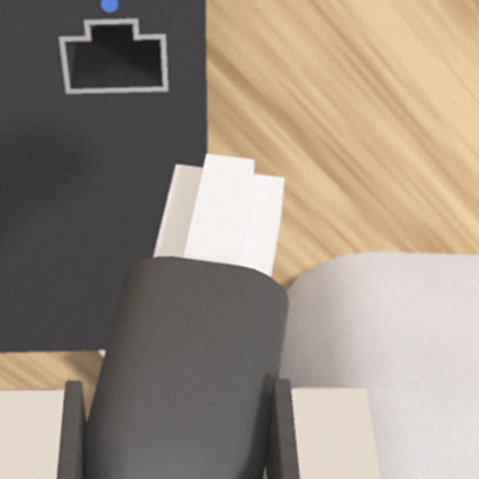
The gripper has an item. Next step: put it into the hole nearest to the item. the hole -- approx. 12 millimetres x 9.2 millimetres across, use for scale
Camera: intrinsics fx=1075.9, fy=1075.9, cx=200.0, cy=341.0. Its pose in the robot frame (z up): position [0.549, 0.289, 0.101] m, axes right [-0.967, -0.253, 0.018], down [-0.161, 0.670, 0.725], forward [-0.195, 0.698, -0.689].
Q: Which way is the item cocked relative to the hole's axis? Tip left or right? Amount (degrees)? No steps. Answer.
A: Right, 10°
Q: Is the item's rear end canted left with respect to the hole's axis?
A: Yes
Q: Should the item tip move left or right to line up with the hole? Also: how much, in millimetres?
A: Left, 14 mm
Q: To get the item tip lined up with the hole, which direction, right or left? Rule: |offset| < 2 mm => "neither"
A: Left
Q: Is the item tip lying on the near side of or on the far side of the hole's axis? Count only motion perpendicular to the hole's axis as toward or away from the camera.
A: Near side
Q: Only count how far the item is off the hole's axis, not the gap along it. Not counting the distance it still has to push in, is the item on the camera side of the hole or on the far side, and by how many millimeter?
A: On the camera side, 1 mm.
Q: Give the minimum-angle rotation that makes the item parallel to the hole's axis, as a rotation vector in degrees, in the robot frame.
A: [12, -8, 0]
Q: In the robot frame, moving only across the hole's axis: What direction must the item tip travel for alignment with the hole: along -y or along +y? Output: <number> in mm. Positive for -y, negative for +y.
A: -4
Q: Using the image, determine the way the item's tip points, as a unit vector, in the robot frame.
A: [-0.14, -0.21, -0.97]
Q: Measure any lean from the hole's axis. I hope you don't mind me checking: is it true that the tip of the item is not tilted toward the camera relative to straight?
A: No
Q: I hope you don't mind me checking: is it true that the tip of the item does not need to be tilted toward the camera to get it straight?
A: Yes
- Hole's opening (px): [114, 64]
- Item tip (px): [229, 190]
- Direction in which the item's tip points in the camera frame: [0.17, -0.82, 0.54]
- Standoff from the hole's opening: 27 mm
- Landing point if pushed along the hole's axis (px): [221, 57]
